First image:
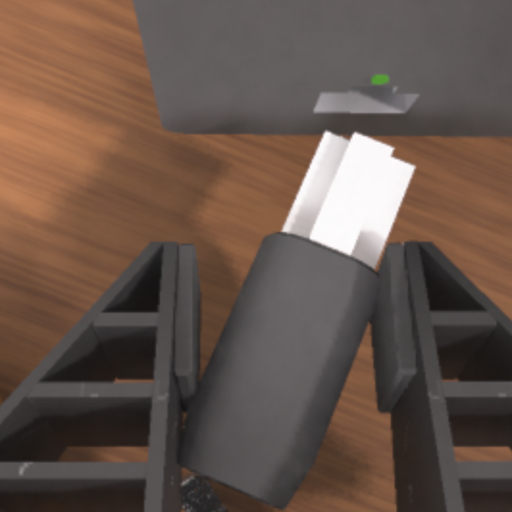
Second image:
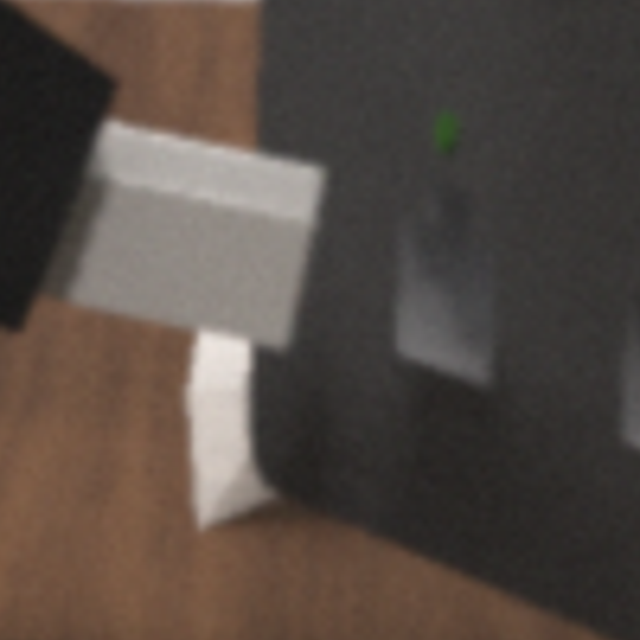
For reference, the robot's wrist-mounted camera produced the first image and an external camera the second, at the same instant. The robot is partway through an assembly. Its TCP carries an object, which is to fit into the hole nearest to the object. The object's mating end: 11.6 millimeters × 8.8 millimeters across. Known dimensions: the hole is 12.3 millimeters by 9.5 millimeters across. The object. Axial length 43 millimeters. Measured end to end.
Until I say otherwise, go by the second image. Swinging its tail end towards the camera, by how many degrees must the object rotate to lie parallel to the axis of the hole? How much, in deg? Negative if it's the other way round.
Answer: 22
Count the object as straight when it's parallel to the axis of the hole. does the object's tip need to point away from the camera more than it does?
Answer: yes
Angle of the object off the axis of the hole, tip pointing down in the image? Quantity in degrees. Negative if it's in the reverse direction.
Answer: 14
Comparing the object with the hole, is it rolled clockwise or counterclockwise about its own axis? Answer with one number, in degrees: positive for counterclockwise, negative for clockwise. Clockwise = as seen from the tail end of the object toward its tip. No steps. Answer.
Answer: 2
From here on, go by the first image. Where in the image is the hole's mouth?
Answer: [364, 103]
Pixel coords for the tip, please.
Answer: [365, 159]
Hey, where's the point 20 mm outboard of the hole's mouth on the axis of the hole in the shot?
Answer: [366, 257]
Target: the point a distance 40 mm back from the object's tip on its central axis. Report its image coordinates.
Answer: [241, 457]
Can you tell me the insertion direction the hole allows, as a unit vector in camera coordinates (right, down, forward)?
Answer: [0.00, -1.00, 0.08]
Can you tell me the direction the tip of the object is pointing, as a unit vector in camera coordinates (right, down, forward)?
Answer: [0.39, -0.88, 0.26]
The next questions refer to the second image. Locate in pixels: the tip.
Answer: [303, 278]
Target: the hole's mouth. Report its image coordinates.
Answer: [445, 299]
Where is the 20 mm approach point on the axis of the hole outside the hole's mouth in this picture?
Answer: [77, 306]
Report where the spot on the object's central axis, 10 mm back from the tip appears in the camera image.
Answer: [111, 236]
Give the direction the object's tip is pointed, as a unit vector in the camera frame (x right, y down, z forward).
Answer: [0.97, 0.21, -0.14]
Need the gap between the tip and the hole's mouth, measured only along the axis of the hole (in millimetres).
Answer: 7.7 mm
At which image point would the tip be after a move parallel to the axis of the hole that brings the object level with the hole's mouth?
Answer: [443, 276]
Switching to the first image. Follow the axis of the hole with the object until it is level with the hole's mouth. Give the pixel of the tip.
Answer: [364, 100]
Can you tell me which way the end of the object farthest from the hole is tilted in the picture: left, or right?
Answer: Left
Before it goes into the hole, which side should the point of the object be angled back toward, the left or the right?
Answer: It should be angled back toward the left.
